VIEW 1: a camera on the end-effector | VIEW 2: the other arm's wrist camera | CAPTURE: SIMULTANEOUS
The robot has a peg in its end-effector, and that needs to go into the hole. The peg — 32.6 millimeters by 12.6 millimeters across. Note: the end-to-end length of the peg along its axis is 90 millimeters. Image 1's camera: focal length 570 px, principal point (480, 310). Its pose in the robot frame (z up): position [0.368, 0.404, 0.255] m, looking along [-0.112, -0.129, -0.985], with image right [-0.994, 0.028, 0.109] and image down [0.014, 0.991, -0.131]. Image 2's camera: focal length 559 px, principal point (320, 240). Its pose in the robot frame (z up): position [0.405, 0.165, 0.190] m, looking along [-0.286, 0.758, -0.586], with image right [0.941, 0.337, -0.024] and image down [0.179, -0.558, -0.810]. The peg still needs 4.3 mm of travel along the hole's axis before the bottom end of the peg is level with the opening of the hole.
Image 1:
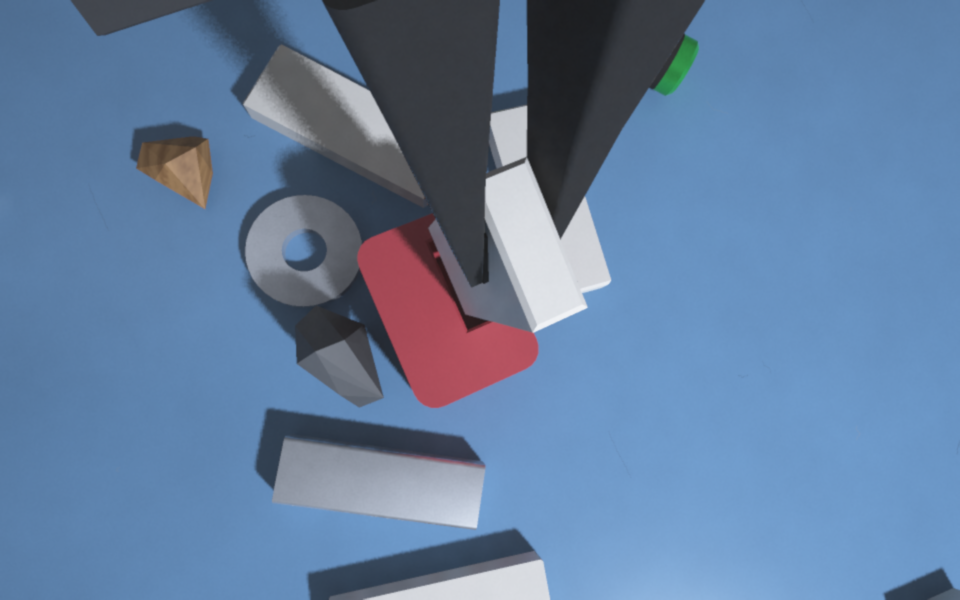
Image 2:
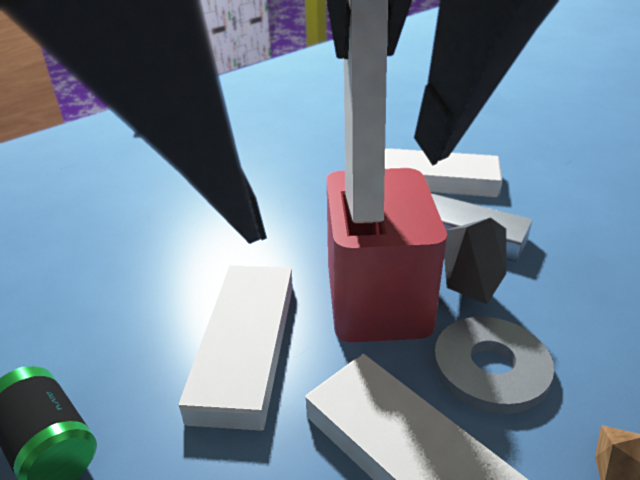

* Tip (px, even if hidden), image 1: (462, 264)
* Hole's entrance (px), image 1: (466, 277)
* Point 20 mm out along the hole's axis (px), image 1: (471, 266)
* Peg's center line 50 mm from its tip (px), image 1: (491, 256)
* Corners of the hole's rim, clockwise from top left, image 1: (428, 242), (465, 226), (504, 313), (467, 329)
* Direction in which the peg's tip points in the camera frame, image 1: [-0.18, -0.04, 0.98]
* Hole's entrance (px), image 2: (362, 211)
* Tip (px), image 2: (363, 208)
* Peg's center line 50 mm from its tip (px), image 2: (363, 91)
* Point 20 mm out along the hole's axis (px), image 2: (363, 171)
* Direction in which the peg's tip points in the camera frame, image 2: [0.03, 0.90, 0.43]
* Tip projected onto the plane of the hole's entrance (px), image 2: (363, 216)
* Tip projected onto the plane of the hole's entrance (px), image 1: (461, 267)

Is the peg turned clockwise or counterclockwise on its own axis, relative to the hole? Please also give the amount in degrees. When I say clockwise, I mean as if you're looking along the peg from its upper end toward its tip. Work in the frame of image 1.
Counterclockwise, 1°

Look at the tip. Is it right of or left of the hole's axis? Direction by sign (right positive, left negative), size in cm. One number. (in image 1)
-0.2

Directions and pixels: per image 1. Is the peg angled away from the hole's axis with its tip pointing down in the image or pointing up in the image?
Up

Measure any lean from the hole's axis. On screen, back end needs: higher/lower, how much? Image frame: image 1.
Higher, 9°

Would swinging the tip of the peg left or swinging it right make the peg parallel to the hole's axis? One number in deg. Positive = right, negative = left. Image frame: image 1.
4

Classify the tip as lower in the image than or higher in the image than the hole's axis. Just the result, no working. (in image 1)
Higher

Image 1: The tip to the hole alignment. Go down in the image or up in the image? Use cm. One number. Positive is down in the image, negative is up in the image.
0.4
